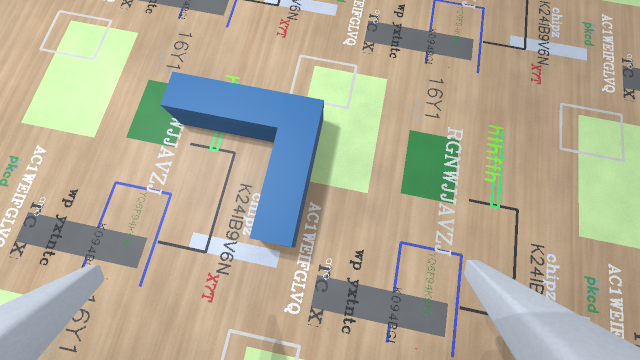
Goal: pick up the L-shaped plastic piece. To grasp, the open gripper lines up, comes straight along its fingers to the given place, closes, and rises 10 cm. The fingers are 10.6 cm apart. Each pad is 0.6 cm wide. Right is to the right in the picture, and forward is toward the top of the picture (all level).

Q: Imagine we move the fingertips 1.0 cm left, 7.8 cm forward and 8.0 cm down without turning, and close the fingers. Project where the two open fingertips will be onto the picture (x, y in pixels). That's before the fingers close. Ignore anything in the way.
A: (201, 131) and (371, 130)

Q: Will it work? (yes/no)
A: yes

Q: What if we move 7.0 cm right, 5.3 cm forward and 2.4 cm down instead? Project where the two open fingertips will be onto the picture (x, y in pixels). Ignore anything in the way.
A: (335, 133) and (588, 131)

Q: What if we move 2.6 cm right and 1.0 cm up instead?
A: (177, 274) and (584, 269)

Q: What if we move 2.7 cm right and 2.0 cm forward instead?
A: (202, 203) and (544, 198)
